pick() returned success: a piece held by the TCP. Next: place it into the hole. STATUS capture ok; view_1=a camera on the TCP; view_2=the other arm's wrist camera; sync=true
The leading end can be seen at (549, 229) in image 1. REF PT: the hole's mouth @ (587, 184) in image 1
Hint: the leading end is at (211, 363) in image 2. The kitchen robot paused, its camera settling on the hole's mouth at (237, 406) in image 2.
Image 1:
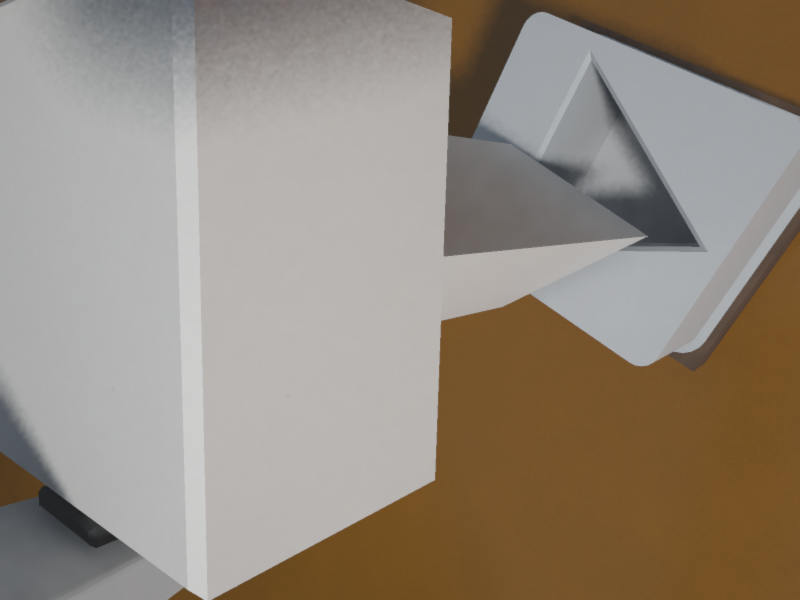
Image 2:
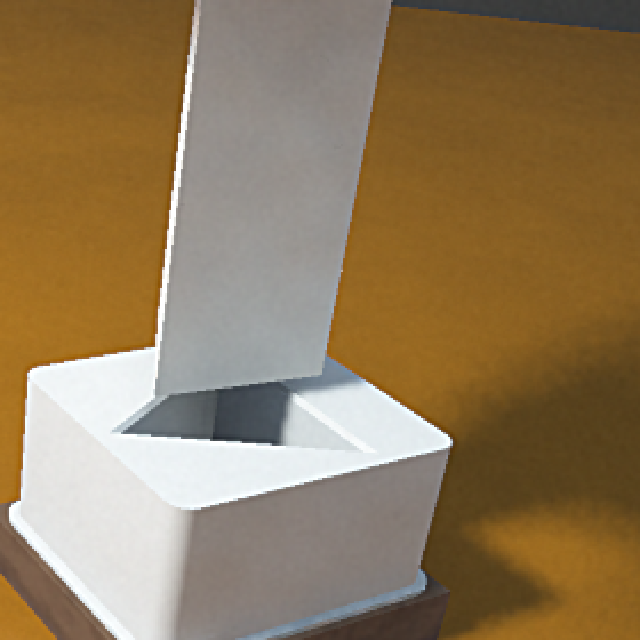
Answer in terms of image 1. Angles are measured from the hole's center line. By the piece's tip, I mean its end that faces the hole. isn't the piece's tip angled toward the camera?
yes

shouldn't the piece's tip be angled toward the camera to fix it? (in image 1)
no

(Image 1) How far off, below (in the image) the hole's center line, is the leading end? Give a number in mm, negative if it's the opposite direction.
9.3

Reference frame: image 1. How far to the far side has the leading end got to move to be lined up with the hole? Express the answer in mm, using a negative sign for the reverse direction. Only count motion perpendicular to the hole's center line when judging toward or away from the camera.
-6.1

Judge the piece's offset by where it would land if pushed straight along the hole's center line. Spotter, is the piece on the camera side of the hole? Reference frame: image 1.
No

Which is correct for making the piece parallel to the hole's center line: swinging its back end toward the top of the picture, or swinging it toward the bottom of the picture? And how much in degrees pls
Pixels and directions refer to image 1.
1° up

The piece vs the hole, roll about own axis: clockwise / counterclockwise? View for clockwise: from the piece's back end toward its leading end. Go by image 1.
counterclockwise

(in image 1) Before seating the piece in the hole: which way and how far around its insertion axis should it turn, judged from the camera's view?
clockwise 26°
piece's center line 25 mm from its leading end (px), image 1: (482, 233)
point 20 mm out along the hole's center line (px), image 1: (543, 179)
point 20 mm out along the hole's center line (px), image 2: (254, 300)
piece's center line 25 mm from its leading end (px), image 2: (230, 228)
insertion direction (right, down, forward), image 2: [-0.10, 0.84, 0.54]
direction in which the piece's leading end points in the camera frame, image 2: [-0.10, 0.86, 0.51]
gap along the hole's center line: 3.1 mm
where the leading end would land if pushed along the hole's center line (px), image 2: (208, 378)
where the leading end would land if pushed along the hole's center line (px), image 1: (555, 229)
